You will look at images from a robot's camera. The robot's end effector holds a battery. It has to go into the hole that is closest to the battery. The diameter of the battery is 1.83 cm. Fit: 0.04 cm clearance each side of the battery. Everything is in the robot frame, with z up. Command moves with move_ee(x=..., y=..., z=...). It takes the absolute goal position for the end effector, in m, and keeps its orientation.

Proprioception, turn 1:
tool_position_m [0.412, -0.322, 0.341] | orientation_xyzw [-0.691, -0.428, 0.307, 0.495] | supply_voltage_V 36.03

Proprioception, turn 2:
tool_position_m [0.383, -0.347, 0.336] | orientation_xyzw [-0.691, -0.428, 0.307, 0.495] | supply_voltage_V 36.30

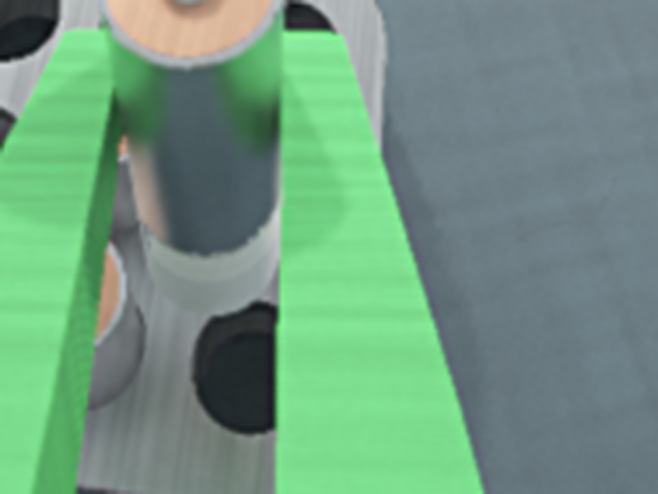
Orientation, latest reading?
[-0.691, -0.428, 0.307, 0.495]

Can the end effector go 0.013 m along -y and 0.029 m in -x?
move_ee(x=0.354, y=-0.360, z=0.336)

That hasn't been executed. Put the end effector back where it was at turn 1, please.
move_ee(x=0.412, y=-0.322, z=0.341)
